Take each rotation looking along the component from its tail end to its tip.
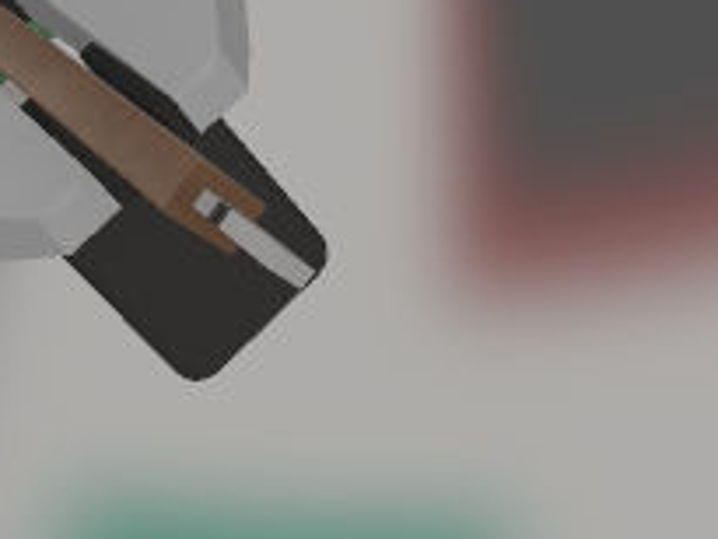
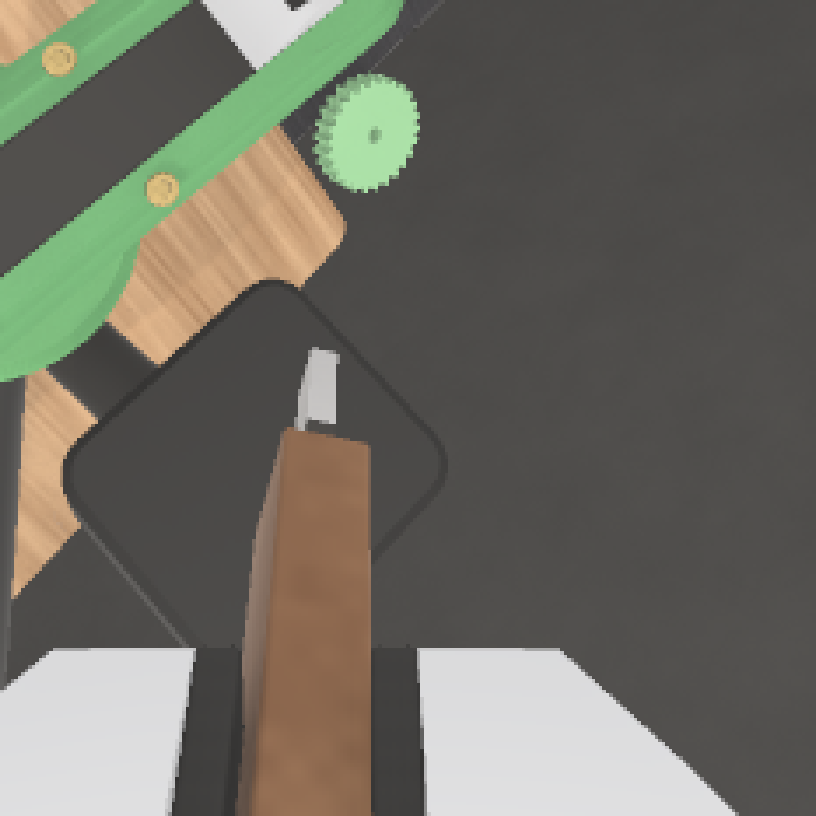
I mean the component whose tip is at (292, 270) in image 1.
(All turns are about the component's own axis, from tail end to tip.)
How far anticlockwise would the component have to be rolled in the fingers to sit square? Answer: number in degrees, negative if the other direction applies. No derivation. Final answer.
13.8
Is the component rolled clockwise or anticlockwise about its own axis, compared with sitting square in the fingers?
clockwise
